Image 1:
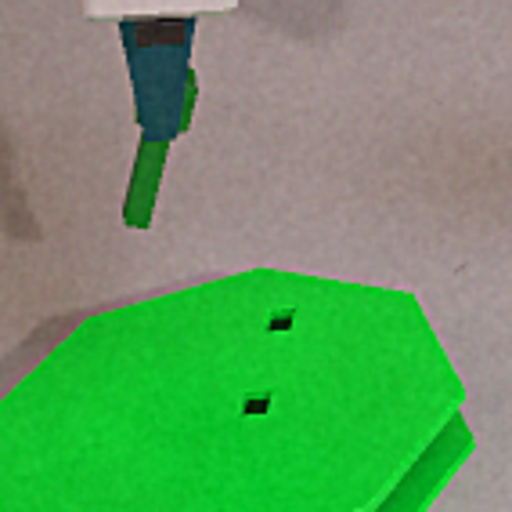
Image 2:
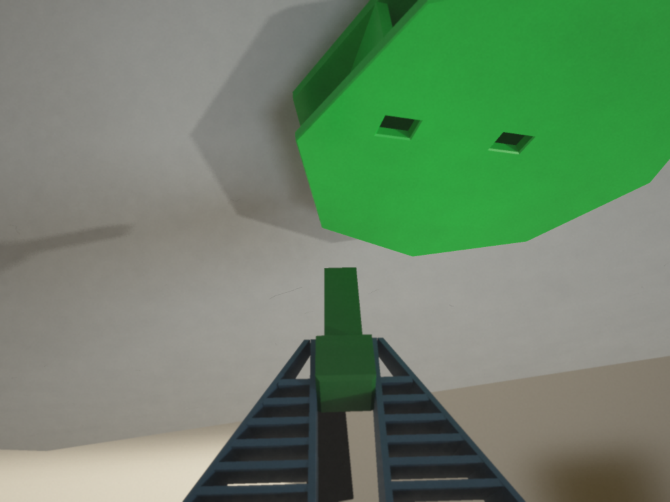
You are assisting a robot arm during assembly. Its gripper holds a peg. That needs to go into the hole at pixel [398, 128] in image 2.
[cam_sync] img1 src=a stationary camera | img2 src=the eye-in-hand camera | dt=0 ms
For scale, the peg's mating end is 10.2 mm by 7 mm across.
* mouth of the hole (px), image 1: (279, 319)
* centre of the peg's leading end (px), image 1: (135, 220)
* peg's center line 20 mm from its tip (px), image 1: (151, 156)
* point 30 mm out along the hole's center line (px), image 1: (258, 229)
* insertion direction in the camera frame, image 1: [0.13, 0.86, 0.50]
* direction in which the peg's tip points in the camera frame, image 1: [-0.28, 0.89, 0.35]
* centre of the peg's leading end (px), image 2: (340, 275)
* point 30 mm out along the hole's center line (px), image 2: (415, 215)
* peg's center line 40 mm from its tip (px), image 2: (345, 377)
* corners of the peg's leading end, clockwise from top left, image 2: (324, 267), (356, 266), (355, 283), (324, 283)
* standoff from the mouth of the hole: 30.2 mm
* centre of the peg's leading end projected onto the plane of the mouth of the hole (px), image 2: (332, 198)
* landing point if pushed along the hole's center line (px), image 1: (158, 309)
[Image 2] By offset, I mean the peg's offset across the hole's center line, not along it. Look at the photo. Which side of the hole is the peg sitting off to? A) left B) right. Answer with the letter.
A
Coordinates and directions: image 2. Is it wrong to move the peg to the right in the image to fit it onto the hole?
No
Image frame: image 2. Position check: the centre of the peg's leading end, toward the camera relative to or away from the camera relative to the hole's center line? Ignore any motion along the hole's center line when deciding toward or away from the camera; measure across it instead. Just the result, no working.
away
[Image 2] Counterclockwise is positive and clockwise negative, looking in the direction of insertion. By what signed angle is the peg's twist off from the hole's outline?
+15°
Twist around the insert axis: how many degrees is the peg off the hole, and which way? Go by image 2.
15°, counterclockwise
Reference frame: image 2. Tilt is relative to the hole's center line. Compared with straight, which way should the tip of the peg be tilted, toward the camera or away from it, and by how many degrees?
Toward the camera, 25°
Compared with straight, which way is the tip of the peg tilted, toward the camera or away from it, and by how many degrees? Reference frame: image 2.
Away from the camera, 25°
